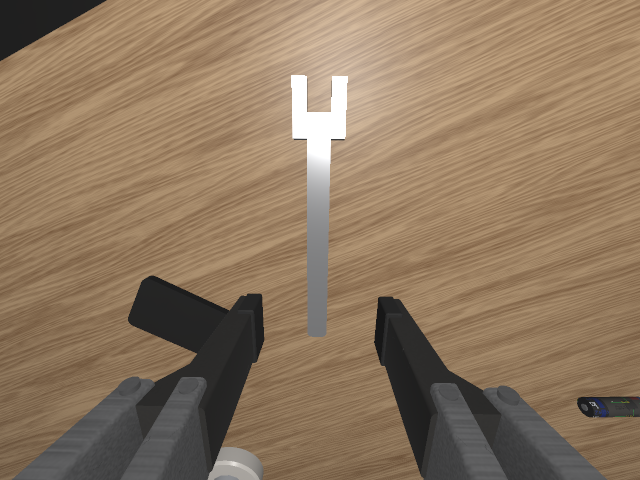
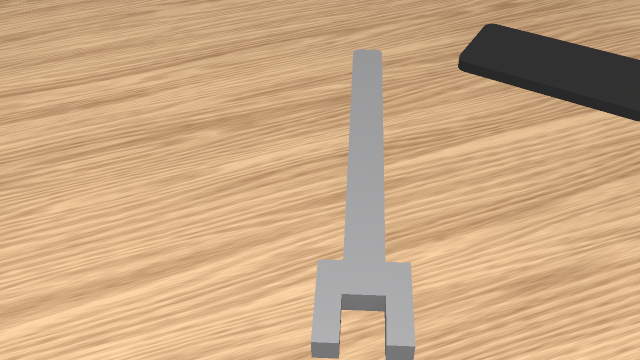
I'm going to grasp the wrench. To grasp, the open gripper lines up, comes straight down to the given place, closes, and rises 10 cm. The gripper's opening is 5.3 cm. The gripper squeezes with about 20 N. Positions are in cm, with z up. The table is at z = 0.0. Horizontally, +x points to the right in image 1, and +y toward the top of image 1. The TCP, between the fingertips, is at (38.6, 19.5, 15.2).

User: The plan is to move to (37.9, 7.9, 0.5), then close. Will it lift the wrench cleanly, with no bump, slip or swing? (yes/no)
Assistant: no
